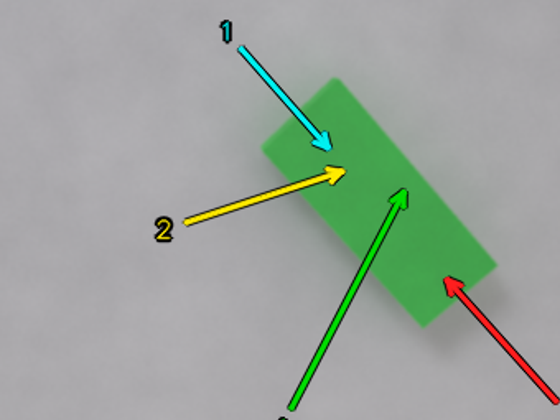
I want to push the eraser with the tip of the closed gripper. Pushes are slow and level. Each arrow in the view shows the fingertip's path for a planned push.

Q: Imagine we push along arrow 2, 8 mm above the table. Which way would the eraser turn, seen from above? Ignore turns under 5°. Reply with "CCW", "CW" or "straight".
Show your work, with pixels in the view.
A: The push goes from (186, 222) to (341, 171).
In the view, it goes mostly right.
The center of mass is at (378, 205).
The push's line passes above the center of mass.
Pushing right, above the center of mass, turns it clockwise.
Answer: CW
